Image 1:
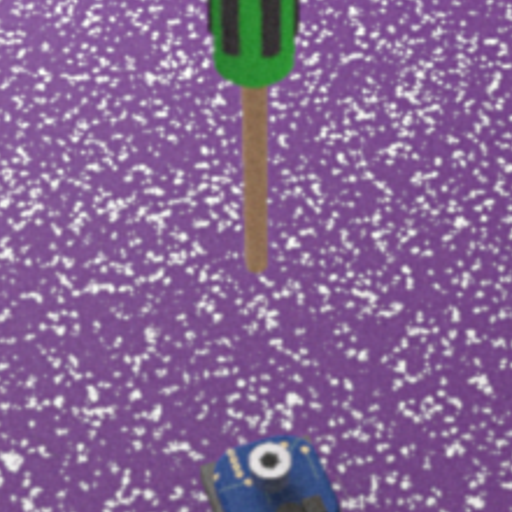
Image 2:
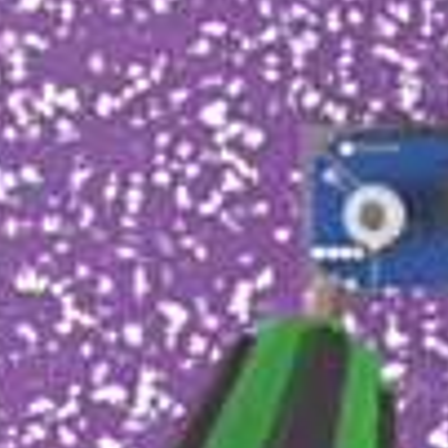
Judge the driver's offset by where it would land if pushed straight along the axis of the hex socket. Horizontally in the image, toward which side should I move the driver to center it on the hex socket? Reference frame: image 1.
The right.

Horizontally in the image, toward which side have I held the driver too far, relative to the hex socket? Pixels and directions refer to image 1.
The left.

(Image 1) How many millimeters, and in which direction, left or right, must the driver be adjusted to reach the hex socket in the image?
2.8 mm, right

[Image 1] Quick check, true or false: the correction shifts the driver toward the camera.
True

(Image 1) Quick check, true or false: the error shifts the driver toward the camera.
False

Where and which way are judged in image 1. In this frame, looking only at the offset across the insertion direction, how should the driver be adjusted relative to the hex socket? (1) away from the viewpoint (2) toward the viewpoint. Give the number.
2
